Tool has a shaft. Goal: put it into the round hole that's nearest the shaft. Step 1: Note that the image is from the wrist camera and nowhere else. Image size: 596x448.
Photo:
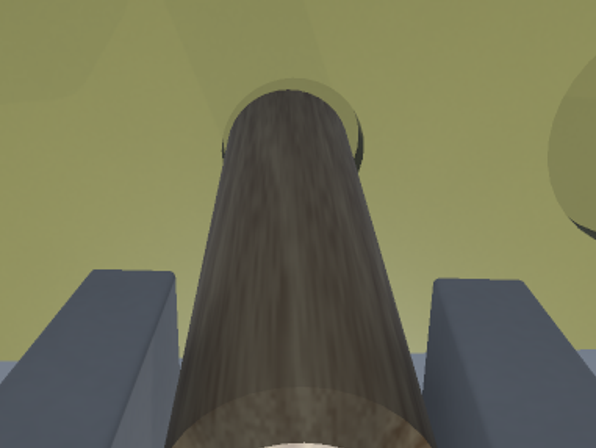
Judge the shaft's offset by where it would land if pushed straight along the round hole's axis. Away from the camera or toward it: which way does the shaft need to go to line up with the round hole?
away

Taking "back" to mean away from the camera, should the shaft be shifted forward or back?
back

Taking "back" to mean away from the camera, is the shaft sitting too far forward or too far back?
too far forward

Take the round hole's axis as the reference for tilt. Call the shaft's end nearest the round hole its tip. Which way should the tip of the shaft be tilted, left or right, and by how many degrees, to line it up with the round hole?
Left, 2 degrees

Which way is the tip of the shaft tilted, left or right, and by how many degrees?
Right, 2 degrees

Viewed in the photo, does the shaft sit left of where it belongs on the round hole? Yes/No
Yes

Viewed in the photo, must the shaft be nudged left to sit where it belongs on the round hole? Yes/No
No

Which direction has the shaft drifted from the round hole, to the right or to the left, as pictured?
It has drifted to the left.
